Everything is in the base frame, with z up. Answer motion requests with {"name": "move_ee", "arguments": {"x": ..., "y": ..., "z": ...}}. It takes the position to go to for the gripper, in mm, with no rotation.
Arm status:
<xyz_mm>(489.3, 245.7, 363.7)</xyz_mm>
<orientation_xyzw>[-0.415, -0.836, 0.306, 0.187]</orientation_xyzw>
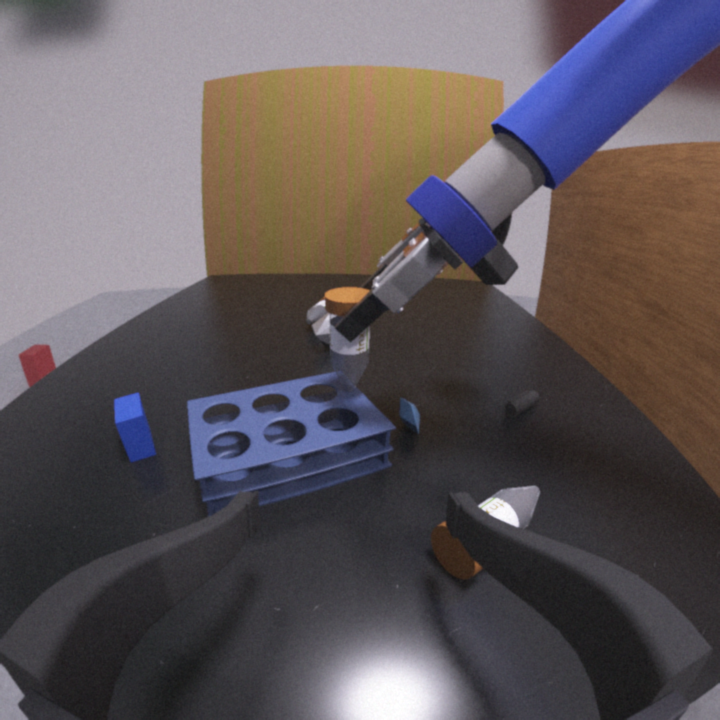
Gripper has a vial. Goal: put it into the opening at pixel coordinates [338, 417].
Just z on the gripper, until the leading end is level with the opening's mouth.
{"name": "move_ee", "arguments": {"x": 489.3, "y": 245.7, "z": 362.4}}
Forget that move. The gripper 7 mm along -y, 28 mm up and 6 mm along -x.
{"name": "move_ee", "arguments": {"x": 483.3, "y": 238.7, "z": 391.7}}
